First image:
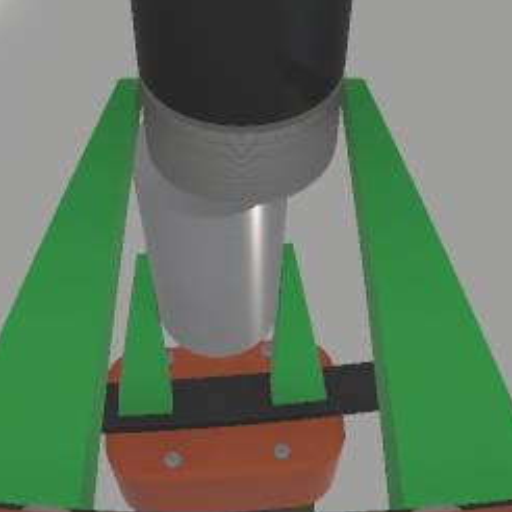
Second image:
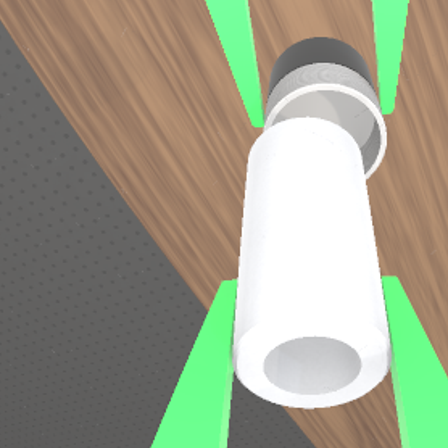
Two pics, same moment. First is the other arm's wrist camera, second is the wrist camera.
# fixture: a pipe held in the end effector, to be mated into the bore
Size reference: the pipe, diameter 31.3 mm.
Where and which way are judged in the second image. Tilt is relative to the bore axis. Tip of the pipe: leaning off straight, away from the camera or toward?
Toward

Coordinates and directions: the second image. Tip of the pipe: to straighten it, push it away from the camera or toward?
Away

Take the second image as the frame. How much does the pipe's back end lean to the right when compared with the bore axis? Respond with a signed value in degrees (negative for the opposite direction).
0

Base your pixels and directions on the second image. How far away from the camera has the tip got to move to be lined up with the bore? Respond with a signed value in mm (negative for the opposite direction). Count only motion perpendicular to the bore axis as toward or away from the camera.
-4

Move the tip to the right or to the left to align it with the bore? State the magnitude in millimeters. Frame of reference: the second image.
right, 6 mm

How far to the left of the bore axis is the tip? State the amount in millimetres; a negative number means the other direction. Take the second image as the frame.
6
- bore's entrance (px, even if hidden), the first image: (241, 134)
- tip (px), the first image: (210, 149)
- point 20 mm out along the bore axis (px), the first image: (241, 204)
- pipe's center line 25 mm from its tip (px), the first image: (213, 218)
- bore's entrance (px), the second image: (324, 142)
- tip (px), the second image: (305, 166)
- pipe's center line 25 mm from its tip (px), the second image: (307, 225)
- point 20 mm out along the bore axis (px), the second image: (327, 176)
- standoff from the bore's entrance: 7 mm
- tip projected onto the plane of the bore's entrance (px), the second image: (304, 154)
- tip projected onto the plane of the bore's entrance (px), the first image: (209, 122)

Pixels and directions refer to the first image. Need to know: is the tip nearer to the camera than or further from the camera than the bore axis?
further

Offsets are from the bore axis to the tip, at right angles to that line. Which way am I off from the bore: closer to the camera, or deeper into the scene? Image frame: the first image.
Deeper into the scene.
